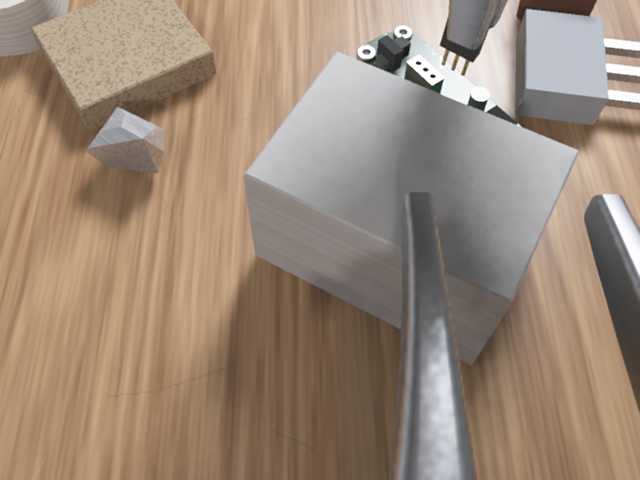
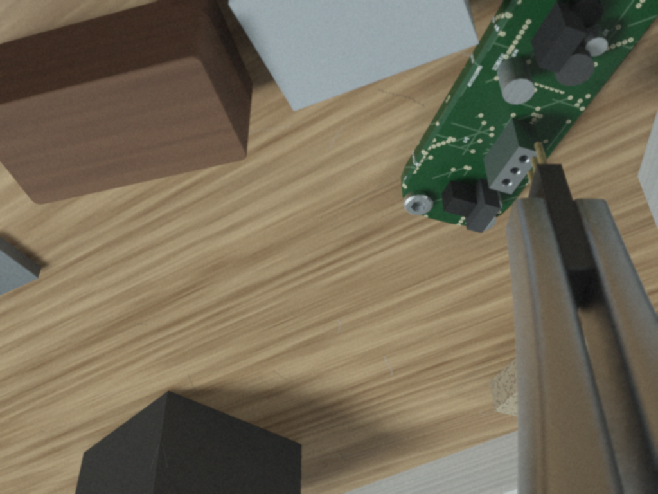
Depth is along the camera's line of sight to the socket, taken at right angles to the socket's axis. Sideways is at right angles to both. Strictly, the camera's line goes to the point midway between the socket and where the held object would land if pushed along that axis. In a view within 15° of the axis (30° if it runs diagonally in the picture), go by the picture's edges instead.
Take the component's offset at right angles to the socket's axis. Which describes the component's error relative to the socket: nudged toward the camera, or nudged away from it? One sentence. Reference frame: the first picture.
It's nudged toward the camera.
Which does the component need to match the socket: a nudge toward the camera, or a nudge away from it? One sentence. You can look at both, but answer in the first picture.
It needs a nudge away from the camera.
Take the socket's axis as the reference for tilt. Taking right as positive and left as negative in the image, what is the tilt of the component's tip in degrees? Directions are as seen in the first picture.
-2.8°
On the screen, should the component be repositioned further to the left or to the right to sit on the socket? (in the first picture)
It should be repositioned further to the left.
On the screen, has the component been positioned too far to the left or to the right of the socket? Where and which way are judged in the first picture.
It has been positioned too far to the right.
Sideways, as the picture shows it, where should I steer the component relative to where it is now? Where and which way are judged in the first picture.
Further left
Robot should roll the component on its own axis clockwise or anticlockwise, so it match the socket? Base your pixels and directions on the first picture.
clockwise
